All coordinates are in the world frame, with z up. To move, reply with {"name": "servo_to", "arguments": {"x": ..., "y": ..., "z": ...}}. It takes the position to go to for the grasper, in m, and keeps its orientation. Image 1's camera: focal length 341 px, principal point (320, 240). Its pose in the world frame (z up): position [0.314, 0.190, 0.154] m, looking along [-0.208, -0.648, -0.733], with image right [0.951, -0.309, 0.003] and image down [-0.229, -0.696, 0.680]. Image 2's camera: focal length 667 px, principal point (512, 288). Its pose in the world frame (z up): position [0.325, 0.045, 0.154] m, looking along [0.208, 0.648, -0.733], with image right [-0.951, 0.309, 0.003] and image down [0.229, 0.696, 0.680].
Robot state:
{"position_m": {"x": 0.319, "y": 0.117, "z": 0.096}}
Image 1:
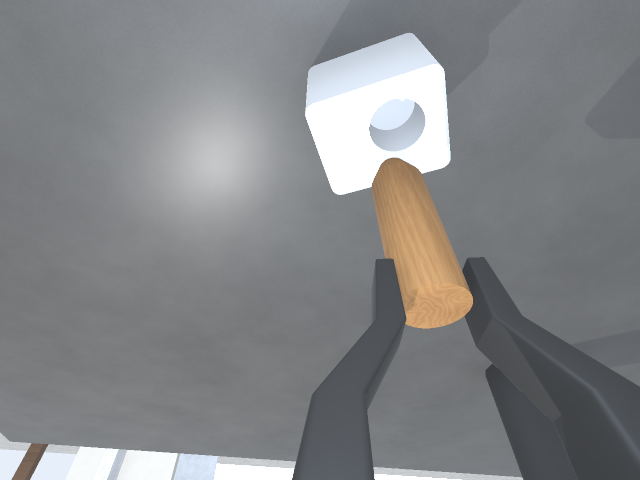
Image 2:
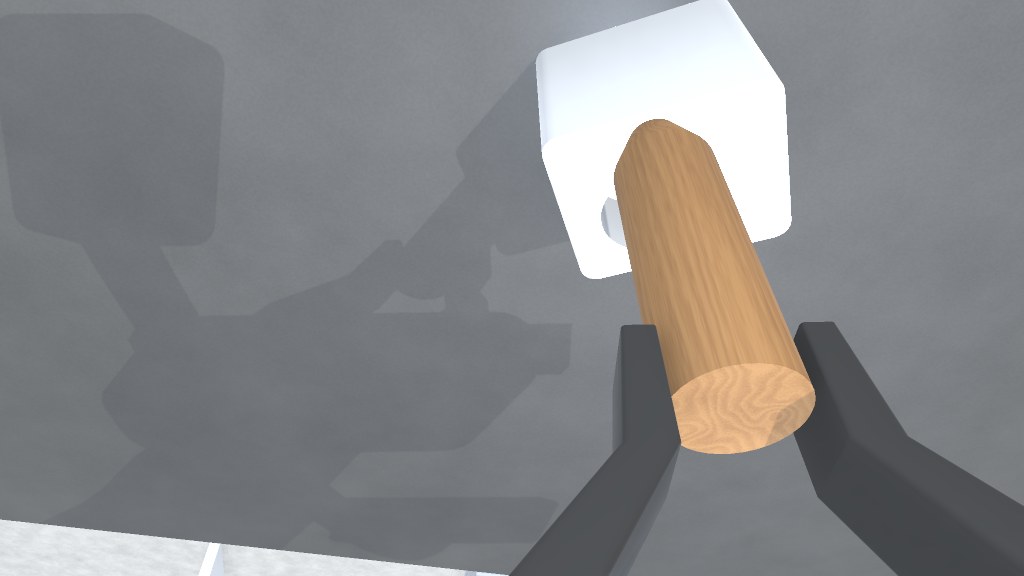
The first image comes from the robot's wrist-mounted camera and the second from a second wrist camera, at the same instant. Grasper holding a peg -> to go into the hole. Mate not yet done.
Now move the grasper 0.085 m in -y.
{"name": "servo_to", "arguments": {"x": 0.319, "y": 0.032, "z": 0.096}}
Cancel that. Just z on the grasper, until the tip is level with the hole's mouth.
{"name": "servo_to", "arguments": {"x": 0.319, "y": 0.117, "z": 0.096}}
